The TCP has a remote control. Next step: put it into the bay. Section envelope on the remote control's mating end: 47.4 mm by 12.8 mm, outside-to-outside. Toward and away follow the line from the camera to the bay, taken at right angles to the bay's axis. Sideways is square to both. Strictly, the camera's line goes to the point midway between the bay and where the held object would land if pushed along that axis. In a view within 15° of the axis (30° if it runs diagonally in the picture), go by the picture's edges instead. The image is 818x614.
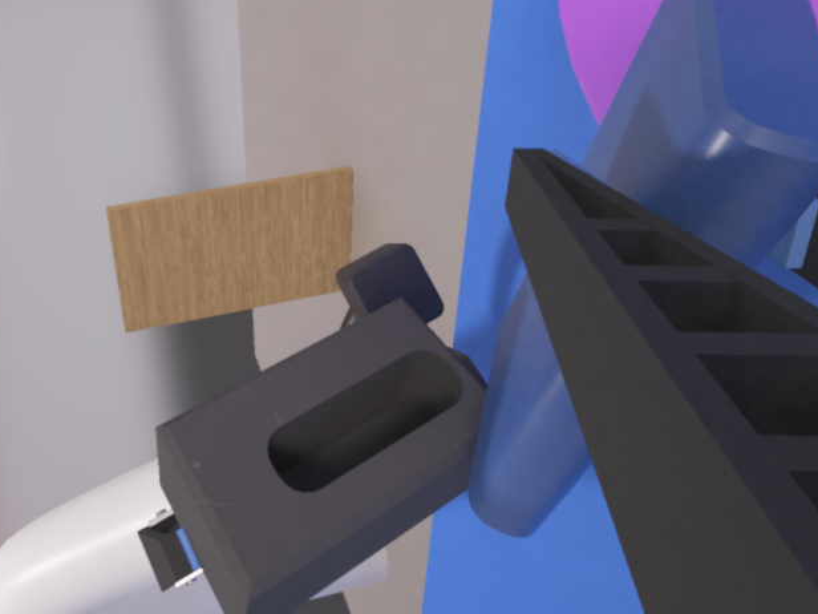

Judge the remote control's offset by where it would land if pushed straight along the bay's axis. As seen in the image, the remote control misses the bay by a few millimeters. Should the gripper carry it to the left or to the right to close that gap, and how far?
To the left, 26 mm

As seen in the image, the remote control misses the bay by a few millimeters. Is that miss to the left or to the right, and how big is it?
To the right, 26 mm

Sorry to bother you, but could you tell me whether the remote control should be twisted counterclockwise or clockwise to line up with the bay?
Clockwise

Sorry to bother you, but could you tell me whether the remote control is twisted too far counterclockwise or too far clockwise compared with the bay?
Counterclockwise

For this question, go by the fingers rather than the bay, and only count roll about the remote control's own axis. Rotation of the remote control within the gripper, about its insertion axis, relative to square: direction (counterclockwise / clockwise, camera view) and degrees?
clockwise, 25°

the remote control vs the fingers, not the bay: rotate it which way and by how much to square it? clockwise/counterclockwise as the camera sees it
counterclockwise, 25°
